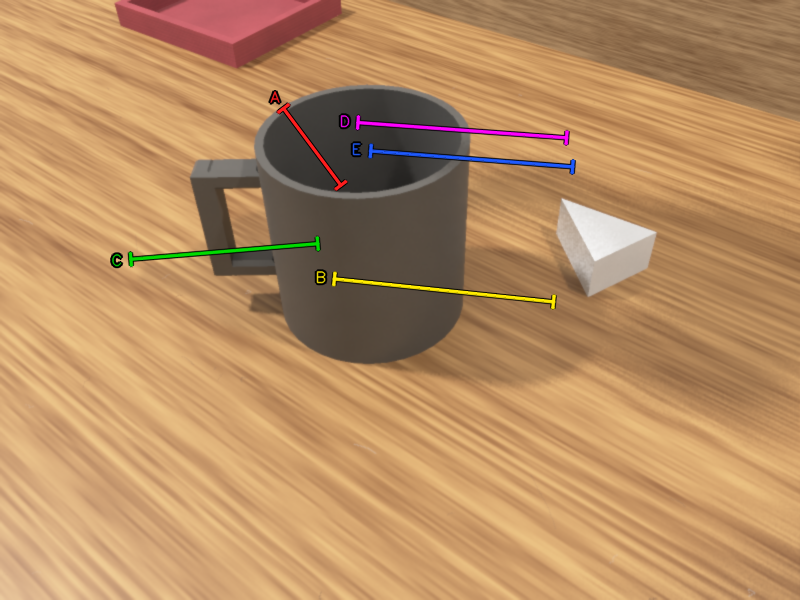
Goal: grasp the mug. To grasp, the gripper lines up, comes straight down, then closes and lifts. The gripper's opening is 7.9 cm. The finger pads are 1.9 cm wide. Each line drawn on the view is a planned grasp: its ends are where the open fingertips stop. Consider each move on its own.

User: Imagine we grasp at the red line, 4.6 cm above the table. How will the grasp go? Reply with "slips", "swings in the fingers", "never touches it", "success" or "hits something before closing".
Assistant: success

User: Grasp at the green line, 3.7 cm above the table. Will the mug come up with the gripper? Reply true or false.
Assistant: true

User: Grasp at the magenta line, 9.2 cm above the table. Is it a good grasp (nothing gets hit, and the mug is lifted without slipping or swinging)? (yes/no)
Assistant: no

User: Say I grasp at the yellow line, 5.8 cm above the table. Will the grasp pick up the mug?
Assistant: No.
